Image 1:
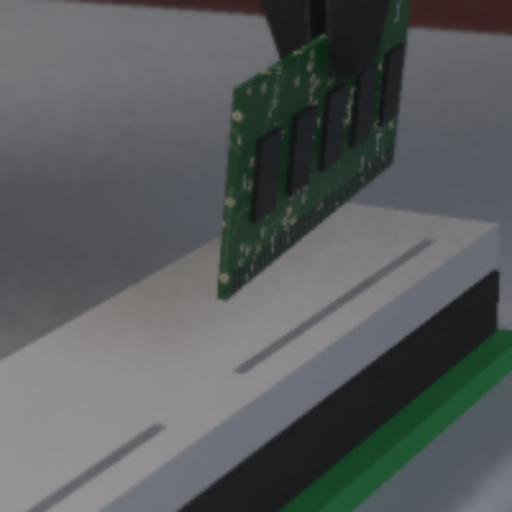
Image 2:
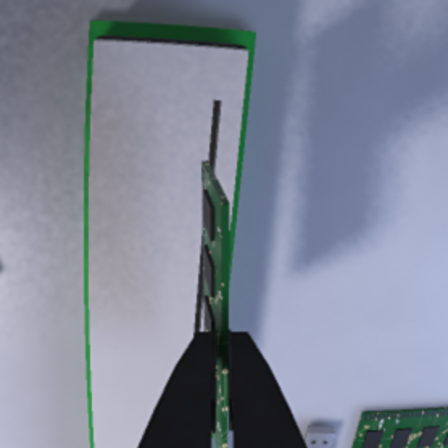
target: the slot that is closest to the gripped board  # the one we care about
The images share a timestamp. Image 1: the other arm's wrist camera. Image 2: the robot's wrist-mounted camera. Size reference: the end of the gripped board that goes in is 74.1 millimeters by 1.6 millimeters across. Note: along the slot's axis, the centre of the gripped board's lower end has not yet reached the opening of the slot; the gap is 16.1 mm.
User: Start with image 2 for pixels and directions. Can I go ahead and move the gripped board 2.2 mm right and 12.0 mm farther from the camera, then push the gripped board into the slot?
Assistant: No. That move goes the wrong way. Tilt the gripped board's tail end 5 degrees left, pivoting on its leading end. Turn it 5 degrees clockwise, as seen from its tail end. Move the gripped board 2.2 mm right and 12.0 mm closer to the camera. Then guide it straight in.
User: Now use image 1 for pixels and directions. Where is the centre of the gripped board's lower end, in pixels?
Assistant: (313, 225)
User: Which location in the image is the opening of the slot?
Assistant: (343, 300)
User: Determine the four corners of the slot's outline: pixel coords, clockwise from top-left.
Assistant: (234, 369), (424, 239), (435, 241), (247, 371)
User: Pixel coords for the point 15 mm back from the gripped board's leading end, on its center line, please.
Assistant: (321, 133)
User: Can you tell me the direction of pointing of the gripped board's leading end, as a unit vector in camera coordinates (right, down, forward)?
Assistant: [-0.02, 0.93, 0.38]
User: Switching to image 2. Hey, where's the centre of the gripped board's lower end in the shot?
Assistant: (206, 293)
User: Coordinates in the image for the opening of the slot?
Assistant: (206, 229)
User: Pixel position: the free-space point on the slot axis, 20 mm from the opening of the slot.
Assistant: (210, 258)
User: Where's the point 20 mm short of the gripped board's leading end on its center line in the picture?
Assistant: (217, 333)
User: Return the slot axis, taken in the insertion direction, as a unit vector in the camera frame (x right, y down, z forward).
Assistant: [-0.08, -0.38, 0.92]
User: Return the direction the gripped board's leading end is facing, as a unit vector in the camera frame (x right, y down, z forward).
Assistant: [-0.16, -0.39, 0.91]
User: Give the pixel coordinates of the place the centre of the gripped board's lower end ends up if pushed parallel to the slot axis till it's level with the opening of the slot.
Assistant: (203, 267)
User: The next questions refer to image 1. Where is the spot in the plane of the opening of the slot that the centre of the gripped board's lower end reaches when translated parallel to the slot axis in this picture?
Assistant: (311, 322)
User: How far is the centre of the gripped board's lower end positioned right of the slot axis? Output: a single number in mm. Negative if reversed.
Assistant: -5.0
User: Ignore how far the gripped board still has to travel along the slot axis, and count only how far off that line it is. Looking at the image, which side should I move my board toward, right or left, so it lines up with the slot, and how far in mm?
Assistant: Right, 5.0 mm
